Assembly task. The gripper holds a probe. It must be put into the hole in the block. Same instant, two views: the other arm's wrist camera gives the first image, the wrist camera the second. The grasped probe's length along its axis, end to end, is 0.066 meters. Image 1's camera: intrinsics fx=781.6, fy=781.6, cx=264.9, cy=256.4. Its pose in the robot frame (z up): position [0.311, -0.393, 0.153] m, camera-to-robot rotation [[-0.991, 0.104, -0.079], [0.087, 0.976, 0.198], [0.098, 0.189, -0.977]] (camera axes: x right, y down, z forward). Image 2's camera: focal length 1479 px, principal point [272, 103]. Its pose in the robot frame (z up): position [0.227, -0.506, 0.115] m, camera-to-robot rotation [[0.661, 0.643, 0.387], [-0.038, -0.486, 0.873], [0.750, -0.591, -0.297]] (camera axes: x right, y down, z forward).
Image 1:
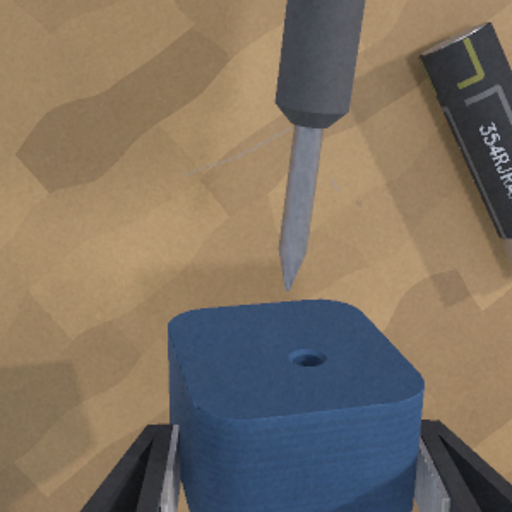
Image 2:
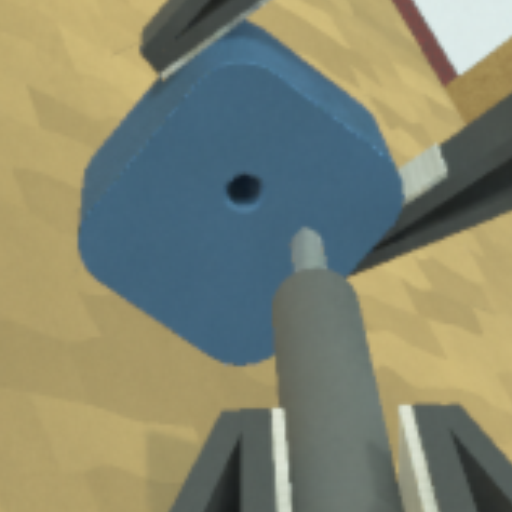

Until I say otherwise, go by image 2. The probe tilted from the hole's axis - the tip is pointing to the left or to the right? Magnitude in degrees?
2° right

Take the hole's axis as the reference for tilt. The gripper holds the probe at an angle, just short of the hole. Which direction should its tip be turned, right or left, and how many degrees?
Left, 2 degrees

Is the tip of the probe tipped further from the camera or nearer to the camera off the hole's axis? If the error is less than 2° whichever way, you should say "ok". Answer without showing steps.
further
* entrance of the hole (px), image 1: [307, 357]
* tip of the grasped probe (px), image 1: [287, 290]
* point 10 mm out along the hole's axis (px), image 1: [310, 287]
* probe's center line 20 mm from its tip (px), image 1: [309, 128]
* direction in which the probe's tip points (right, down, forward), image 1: [-0.11, 0.94, 0.33]
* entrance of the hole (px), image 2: [244, 192]
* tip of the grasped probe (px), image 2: [304, 228]
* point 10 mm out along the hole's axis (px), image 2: [250, 227]
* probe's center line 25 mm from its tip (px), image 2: [317, 319]
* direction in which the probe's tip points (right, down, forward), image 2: [-0.03, -0.26, 0.96]
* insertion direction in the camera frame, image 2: [-0.09, -0.34, 0.94]
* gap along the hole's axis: 1.16 cm
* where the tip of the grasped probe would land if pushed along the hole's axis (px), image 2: [293, 188]
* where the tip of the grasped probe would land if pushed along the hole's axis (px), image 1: [284, 374]

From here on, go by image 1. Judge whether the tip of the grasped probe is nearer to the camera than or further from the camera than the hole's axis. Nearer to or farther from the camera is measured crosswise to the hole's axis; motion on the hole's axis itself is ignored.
nearer

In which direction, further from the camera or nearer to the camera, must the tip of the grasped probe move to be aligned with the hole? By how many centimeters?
0.51 cm further
